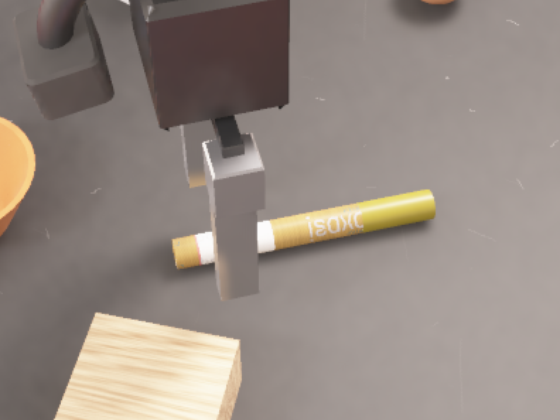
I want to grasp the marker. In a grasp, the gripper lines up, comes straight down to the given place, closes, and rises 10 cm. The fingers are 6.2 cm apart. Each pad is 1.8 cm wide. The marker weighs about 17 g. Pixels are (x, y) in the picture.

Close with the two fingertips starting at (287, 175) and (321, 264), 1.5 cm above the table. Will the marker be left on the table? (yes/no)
yes
